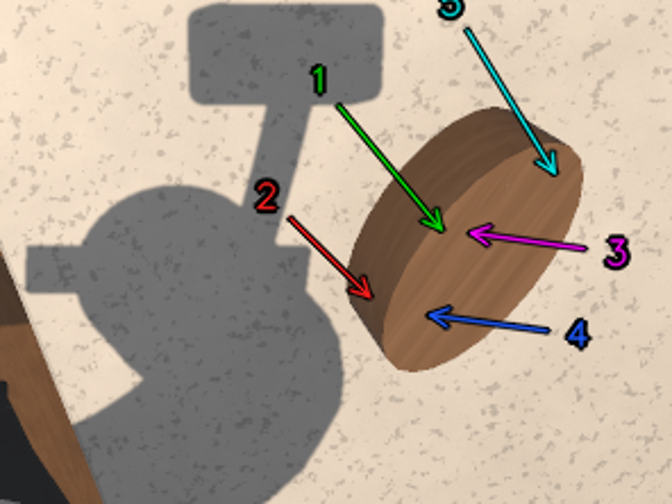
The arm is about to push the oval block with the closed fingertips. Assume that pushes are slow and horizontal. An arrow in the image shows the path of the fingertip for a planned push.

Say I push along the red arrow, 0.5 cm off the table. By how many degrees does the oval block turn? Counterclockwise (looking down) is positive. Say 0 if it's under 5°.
28
